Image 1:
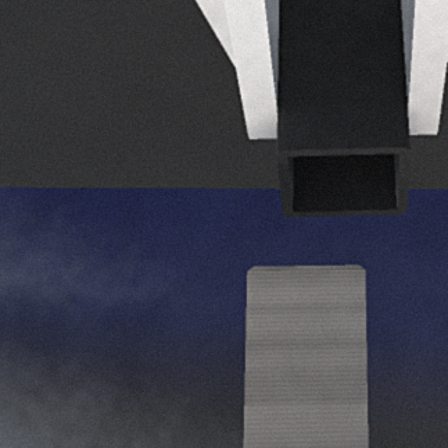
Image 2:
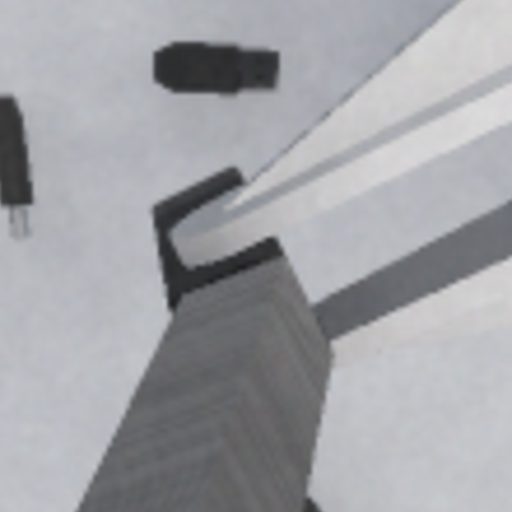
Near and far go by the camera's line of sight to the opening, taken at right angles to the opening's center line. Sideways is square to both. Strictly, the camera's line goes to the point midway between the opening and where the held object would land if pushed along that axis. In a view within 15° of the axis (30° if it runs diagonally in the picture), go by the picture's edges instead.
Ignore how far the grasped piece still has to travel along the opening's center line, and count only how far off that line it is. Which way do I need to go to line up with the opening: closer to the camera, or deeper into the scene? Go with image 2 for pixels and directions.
Deeper into the scene.
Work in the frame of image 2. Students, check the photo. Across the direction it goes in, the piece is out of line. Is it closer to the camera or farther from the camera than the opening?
Closer
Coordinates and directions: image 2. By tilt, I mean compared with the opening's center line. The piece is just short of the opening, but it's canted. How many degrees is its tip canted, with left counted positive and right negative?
-14°
